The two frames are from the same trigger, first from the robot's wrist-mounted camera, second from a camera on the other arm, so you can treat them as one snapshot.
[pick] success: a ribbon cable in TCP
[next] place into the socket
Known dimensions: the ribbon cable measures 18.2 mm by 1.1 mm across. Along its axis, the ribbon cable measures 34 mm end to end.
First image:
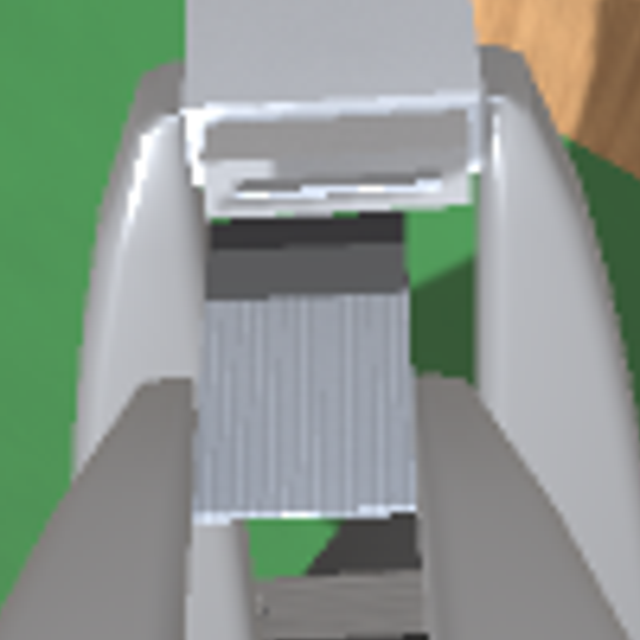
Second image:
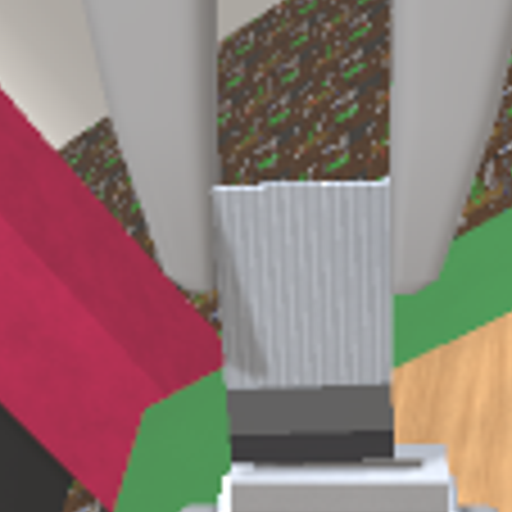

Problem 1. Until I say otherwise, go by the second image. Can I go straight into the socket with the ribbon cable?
No. Move the ribbon cable 3.0 mm right and 2.3 mm farther from the camera. Then push it straight in.

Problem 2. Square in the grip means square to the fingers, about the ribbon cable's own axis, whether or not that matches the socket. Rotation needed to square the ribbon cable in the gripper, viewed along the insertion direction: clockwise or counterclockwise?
Clockwise
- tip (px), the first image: [307, 219]
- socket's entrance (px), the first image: [337, 184]
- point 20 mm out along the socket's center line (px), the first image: [345, 352]
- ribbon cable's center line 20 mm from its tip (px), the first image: [305, 386]
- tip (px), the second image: [312, 460]
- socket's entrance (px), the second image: [339, 463]
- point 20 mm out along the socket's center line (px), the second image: [339, 312]
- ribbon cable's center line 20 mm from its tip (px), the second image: [305, 303]
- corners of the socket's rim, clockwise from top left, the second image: [257, 458], [420, 458], [421, 467], [256, 467]
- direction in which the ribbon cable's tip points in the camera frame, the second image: [0.03, 0.93, 0.37]
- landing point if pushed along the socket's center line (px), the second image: [312, 475]
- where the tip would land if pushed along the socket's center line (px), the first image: [306, 203]

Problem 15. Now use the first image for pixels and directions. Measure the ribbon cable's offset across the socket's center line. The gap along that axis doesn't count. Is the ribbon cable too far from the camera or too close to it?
Too far from the camera, by 2.4 mm.

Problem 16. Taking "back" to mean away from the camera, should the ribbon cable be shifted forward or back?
forward
